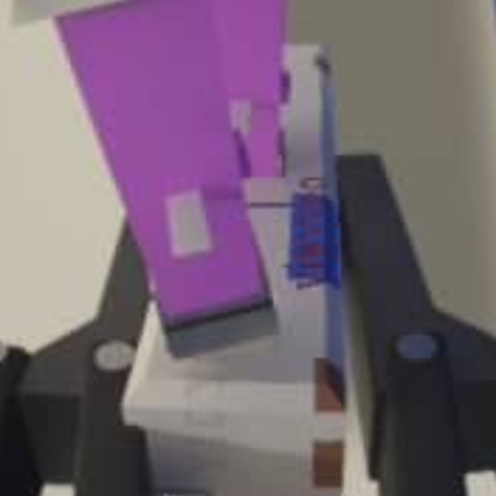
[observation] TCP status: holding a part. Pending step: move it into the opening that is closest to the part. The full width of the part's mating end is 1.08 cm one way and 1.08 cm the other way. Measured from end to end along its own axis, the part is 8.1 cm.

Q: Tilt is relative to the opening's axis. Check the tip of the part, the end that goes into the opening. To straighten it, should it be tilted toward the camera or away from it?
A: Away from it

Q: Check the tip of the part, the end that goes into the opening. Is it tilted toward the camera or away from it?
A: Toward the camera

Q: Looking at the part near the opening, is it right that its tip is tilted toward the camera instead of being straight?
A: Yes

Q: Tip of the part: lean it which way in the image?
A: Left

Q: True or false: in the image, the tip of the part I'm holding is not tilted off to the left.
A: True

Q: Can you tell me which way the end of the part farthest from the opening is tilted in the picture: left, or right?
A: Left

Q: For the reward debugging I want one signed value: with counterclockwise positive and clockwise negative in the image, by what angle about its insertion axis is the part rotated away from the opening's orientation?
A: 12°

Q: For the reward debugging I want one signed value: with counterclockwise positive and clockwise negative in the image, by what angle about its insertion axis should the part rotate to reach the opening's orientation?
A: -12°

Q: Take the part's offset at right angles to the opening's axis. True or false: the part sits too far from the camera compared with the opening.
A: False

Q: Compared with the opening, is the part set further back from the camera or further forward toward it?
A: Further forward

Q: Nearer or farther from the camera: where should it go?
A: farther
